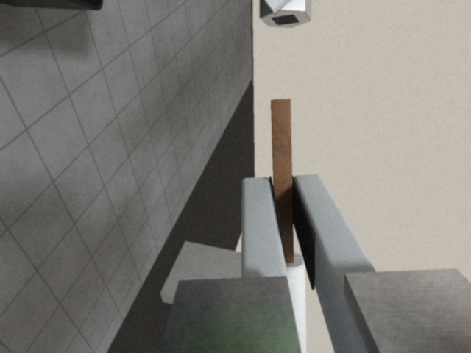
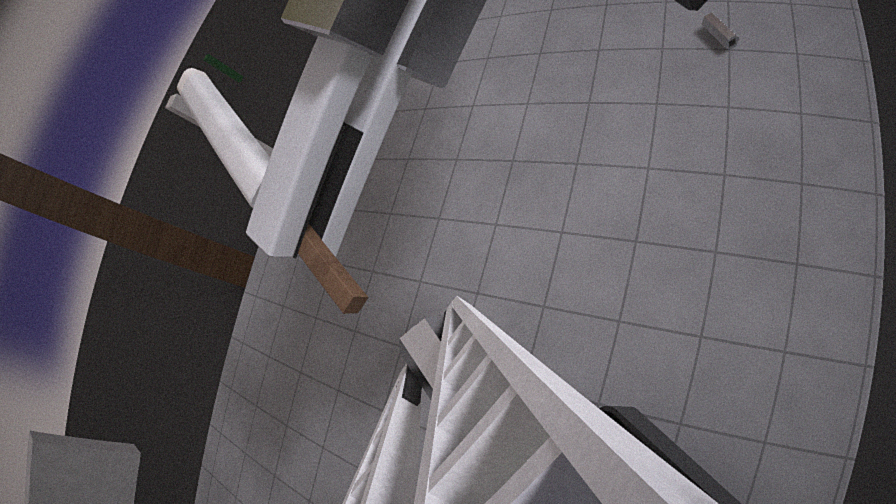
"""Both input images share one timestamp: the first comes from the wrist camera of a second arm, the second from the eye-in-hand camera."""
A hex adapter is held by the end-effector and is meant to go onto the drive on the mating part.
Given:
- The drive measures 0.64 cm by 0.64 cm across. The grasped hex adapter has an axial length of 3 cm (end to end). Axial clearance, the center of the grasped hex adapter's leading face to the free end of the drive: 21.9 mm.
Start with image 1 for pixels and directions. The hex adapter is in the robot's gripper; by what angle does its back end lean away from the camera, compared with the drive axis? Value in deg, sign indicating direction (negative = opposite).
7

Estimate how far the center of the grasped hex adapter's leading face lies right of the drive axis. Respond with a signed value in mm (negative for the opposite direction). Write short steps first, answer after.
Leading end at [285, 20], drive at [280, 99]
Gap along the axis ≈ 21.9 mm
Pushed straight on, it lands at [287, 97]
Its miss has a component of 6.6 px right
Scale that way ≈ 3.23 px/mm
Offset = 6.6 / 3.23 = 2.0 mm
Final answer: 2.0

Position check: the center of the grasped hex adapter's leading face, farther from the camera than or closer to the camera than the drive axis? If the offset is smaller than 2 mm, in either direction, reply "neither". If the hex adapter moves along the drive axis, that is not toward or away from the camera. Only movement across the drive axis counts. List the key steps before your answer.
Image 1: leading end at [285, 20], drive at [280, 99]
Image 2: leading end at [422, 332], drive at [355, 305]
Let g be the gap along the axis, d the offset away from image 1's camera, and s the offset to the right in image 1
s ≈ 2.1 mm
In image 1 it looks 22.3 mm out along the axis: 1.0 g - 0.03 d = 22.3
In image 2 it looks 8.3 mm across the axis (right is positive): -0.86 d - 0.51 s = 8.3
Solving: g = 22.0 mm, d = -10.9 mm
Final answer: Closer

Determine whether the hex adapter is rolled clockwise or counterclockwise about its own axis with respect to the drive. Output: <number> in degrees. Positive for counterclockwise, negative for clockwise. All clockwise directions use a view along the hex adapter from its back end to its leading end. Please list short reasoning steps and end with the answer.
Across its leading end, its midline runs from [263, 23] to [308, 16]
Matched to the drive, that would run from [262, 20] to [308, 19]
So it's rolled about 18° clockwise
Final answer: -18

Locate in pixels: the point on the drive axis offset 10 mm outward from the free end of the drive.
[279, 67]

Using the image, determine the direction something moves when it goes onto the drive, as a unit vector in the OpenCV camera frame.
[0.05, 0.98, 0.17]

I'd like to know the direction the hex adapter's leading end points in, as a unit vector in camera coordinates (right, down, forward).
[-0.01, 1.00, 0.07]

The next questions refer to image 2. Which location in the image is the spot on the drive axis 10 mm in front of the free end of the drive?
[376, 330]

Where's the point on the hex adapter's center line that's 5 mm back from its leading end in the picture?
[432, 348]

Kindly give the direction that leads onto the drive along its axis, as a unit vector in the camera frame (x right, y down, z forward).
[-0.64, -0.63, 0.44]

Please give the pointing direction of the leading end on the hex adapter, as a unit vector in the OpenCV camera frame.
[-0.55, -0.71, 0.45]

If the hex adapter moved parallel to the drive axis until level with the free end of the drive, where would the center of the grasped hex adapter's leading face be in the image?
[371, 274]
